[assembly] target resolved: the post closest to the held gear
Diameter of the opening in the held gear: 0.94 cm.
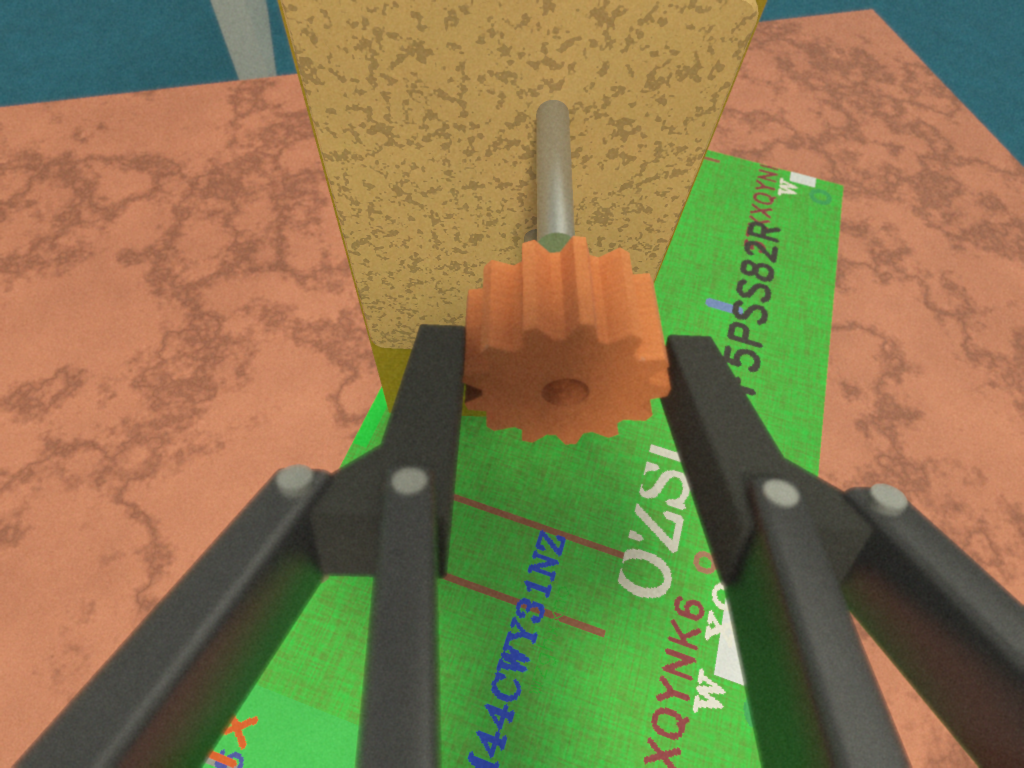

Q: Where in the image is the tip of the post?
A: [556, 246]
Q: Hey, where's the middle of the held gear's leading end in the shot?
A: [560, 308]
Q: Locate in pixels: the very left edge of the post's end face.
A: [537, 247]
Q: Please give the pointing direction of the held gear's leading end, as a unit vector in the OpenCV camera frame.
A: [0.00, -0.81, 0.58]
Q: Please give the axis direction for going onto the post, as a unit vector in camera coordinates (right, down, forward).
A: [0.01, -0.87, 0.50]
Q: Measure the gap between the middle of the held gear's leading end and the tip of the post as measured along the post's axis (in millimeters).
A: 22
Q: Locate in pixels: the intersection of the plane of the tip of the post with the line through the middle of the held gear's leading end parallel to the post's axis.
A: [558, 233]
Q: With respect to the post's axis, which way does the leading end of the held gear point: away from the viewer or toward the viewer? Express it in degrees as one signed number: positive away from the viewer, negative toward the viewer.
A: 6
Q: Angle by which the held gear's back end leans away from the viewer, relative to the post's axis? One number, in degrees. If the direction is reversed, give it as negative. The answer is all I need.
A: -6
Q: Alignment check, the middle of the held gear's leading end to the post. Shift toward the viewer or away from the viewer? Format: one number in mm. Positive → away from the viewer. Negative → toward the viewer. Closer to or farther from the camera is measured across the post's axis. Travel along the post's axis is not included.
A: 4
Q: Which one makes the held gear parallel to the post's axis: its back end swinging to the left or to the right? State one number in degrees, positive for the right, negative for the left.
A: -1
